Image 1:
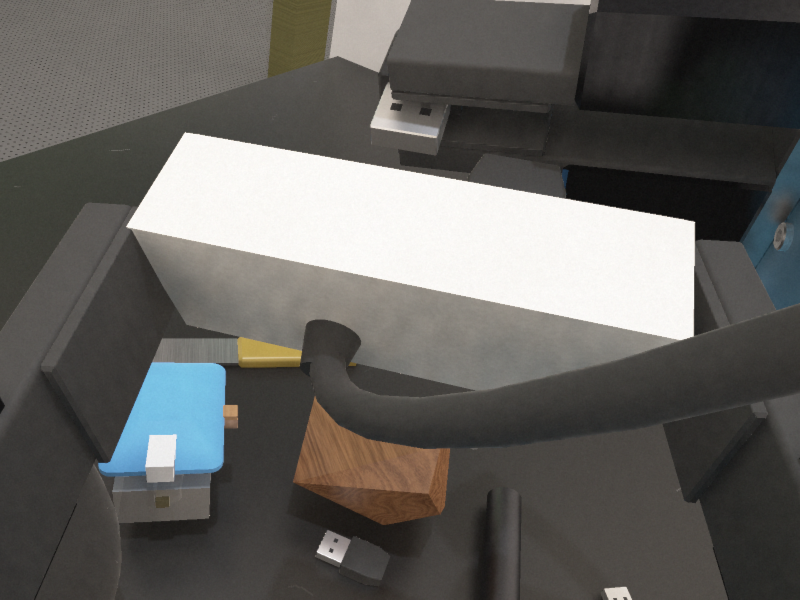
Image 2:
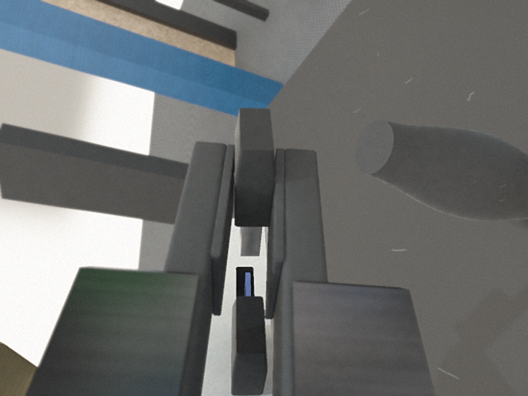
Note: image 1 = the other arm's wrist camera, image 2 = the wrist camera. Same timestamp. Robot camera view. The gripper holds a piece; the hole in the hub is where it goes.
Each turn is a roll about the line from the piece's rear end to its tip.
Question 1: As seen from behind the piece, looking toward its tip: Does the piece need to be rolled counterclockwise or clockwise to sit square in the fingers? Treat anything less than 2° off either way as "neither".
clockwise
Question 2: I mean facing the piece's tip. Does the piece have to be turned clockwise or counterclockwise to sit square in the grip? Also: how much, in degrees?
counterclockwise, 5°
